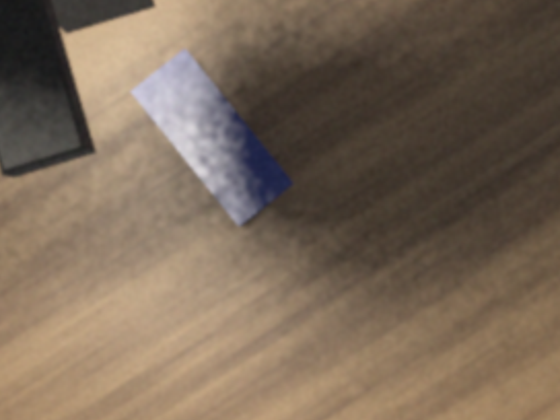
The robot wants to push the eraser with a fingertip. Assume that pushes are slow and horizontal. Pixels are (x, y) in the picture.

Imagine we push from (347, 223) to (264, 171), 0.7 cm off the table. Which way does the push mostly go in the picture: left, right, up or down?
left

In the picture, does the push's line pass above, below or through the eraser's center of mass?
Through it

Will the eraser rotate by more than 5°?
No.
